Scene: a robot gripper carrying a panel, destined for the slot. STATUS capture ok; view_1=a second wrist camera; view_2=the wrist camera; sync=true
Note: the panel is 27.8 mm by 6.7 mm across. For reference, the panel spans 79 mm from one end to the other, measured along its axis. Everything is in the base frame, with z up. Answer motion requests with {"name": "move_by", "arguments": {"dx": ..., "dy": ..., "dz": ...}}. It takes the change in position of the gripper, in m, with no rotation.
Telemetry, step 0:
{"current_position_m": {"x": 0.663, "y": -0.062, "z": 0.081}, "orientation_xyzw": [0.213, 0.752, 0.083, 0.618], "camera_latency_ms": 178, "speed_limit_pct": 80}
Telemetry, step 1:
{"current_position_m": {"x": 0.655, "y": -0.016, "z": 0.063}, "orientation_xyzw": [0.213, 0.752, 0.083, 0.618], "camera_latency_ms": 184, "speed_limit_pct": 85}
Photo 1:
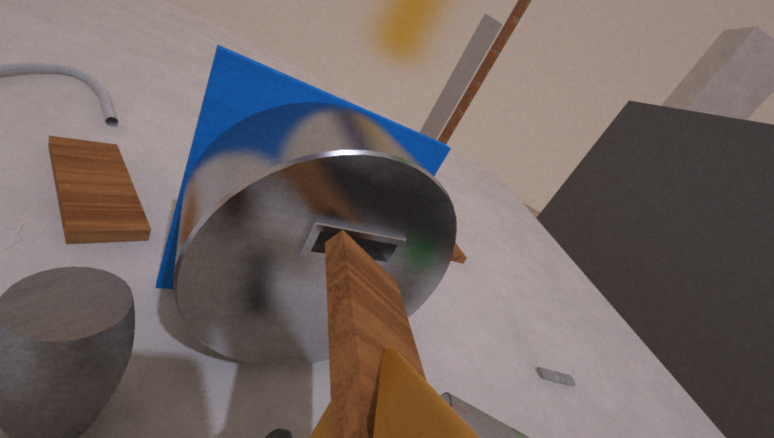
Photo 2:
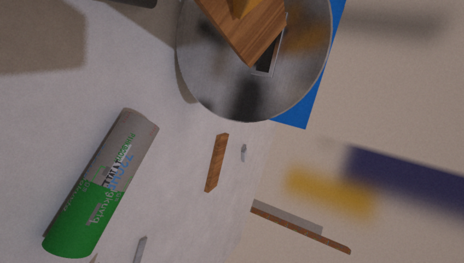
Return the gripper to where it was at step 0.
{"name": "move_by", "arguments": {"dx": 0.008, "dy": -0.046, "dz": 0.018}}
